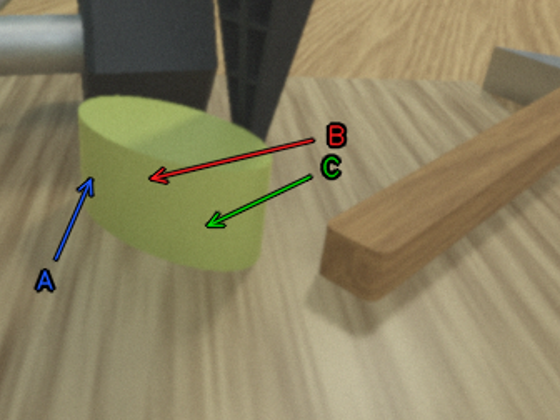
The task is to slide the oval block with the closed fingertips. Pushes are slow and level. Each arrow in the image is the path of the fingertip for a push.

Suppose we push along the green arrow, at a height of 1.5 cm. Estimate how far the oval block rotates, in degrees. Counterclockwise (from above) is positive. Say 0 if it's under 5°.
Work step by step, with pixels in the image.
The push goes from (310, 176) to (208, 225).
In the image, it goes mostly left.
The center of mass is at (167, 177). Projected to the push's height, it's at (167, 182).
The push's line passes below the center of mass.
Pushing left, below the center of mass, turns it clockwise.
Answer: -37
